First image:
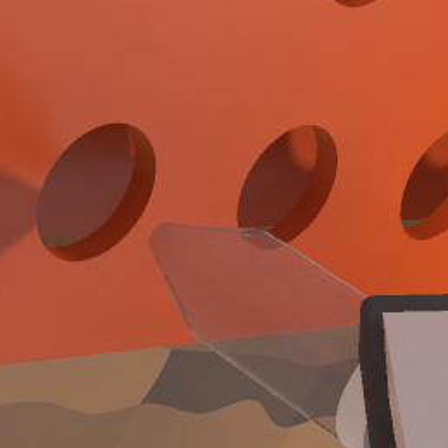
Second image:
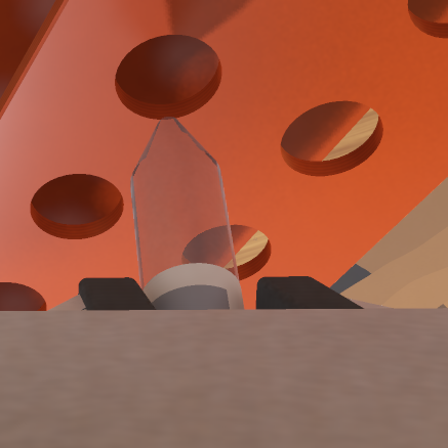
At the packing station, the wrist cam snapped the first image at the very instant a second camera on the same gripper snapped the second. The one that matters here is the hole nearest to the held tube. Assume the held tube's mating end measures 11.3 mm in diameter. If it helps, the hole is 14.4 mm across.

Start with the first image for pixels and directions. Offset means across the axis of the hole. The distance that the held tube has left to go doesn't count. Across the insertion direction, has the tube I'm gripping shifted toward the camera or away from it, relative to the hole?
It has shifted away from the camera.
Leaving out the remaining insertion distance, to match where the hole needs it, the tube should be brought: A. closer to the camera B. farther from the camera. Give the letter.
A
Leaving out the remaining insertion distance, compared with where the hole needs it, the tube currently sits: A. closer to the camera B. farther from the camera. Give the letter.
B
